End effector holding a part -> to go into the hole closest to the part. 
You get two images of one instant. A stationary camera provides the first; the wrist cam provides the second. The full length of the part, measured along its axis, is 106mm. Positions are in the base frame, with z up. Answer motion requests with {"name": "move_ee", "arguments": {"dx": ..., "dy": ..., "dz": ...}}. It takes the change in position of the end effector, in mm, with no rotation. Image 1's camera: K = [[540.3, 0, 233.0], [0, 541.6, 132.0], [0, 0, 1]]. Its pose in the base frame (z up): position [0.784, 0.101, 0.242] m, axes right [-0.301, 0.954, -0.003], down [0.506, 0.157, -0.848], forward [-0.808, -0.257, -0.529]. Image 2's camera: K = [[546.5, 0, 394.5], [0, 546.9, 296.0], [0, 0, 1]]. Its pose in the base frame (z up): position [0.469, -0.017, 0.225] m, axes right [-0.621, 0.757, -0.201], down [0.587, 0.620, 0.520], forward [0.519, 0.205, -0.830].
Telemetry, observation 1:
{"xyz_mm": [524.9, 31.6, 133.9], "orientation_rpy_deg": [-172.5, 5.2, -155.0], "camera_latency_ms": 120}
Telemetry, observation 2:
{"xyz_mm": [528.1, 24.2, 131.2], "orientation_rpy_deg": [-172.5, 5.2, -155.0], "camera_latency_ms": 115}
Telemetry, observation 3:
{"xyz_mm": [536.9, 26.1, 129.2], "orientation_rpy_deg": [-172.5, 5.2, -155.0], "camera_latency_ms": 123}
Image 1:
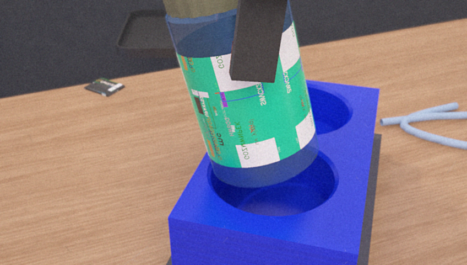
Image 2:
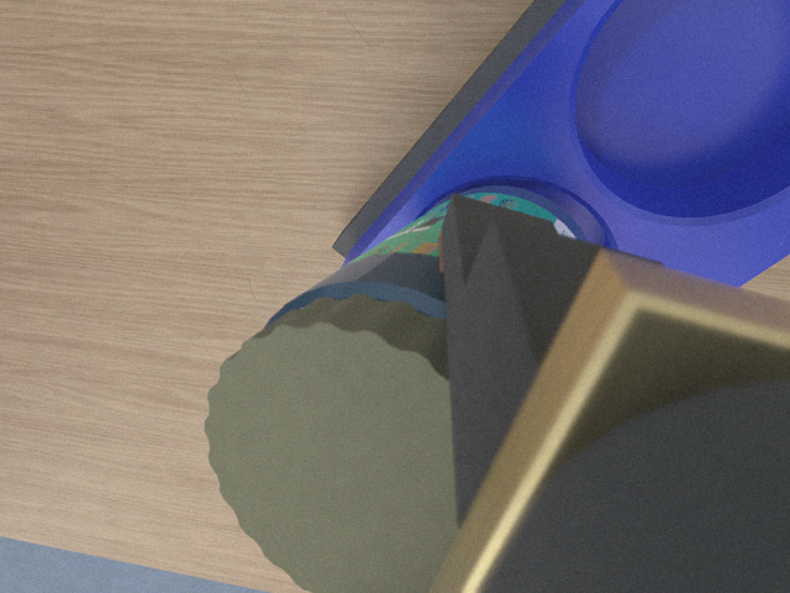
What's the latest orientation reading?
[-172.5, 5.2, -155.0]
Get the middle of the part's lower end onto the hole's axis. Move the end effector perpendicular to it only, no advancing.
{"name": "move_ee", "arguments": {"dx": 2.6, "dy": 4.7, "dz": 0.0}}
